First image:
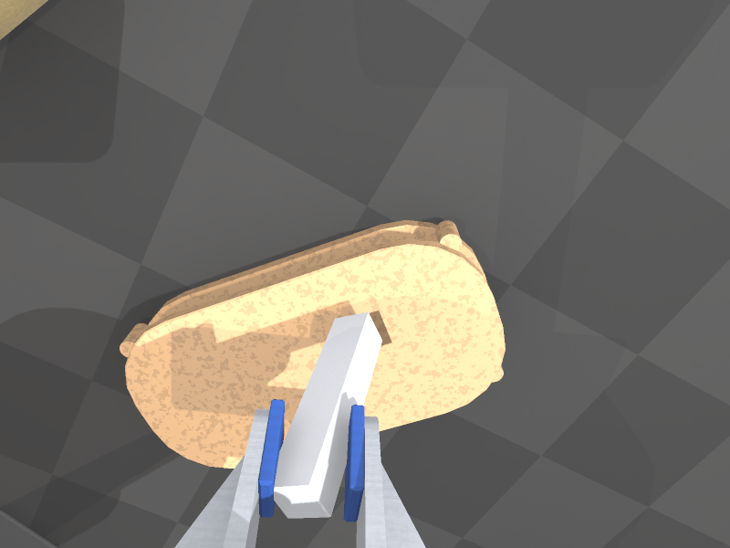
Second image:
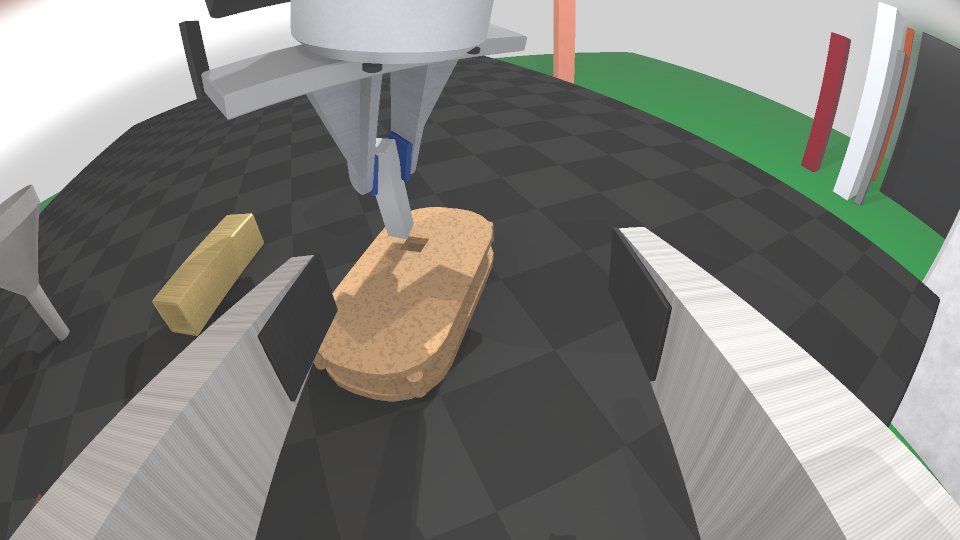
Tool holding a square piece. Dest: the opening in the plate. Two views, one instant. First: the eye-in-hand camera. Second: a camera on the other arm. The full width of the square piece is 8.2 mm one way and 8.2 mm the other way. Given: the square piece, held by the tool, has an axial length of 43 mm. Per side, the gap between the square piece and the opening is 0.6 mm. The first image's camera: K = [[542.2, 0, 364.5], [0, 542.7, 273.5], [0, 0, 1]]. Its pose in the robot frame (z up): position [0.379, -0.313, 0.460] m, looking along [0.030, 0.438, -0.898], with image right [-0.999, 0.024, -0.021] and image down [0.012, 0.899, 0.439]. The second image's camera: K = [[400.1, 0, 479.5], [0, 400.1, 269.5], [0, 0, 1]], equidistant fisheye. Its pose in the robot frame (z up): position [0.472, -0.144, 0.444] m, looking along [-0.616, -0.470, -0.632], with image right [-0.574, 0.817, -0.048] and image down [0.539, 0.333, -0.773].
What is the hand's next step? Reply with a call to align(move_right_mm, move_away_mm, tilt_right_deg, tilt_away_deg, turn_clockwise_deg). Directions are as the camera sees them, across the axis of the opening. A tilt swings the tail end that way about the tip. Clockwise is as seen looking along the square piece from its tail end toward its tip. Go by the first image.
align(1.7, 4.7, 11, -10, 1)

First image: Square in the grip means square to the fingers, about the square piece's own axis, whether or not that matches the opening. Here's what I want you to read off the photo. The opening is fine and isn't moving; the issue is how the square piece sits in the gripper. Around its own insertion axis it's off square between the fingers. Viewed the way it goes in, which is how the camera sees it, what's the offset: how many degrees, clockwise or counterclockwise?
29 degrees counterclockwise
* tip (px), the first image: [359, 328]
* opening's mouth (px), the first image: [366, 333]
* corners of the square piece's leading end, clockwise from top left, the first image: [335, 317], [368, 311], [382, 339], [349, 345]
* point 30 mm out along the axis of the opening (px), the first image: [363, 420]
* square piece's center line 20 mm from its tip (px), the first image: [335, 396]
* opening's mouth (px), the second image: [414, 243]
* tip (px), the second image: [401, 230]
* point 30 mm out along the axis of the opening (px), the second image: [403, 177]
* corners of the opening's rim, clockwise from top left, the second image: [408, 236], [429, 238], [420, 252], [399, 249]
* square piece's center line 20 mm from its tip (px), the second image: [391, 194]
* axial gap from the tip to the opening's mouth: 5.8 mm
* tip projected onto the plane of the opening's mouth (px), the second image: [403, 242]
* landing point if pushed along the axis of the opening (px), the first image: [359, 315]
